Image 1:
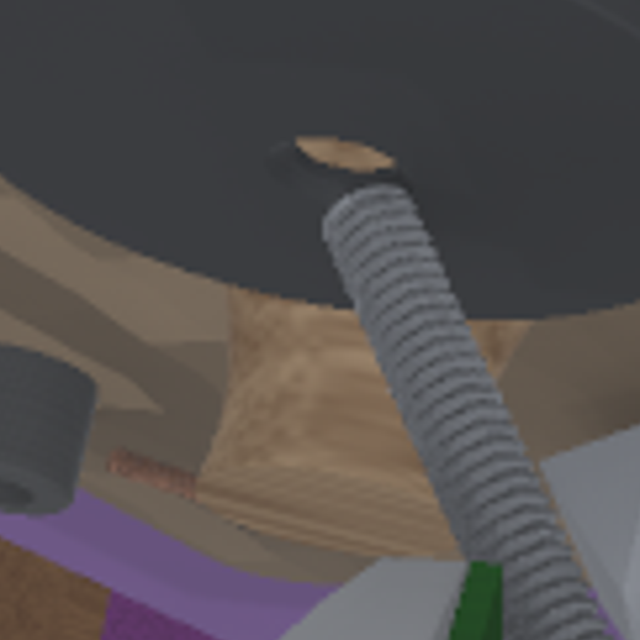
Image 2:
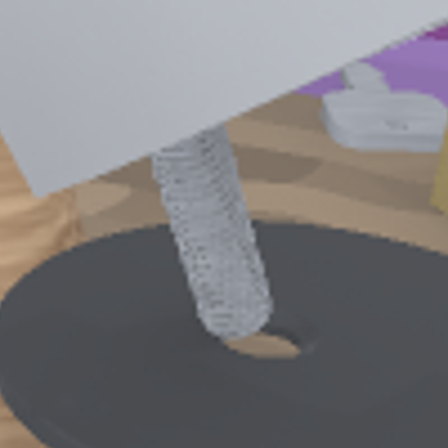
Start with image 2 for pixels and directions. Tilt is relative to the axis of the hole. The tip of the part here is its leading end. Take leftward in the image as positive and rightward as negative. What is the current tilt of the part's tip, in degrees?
-13°

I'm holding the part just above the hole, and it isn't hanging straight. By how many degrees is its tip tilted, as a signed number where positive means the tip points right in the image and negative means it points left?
13°

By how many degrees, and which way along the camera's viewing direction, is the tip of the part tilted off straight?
30° away from the camera

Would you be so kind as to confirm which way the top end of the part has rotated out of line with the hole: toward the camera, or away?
Toward

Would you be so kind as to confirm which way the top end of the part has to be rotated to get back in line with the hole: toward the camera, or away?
Away

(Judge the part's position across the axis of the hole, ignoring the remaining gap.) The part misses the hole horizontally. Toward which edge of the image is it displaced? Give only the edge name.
left

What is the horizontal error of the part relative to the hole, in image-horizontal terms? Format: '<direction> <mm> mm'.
left 3.4 mm

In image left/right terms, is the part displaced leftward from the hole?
Yes
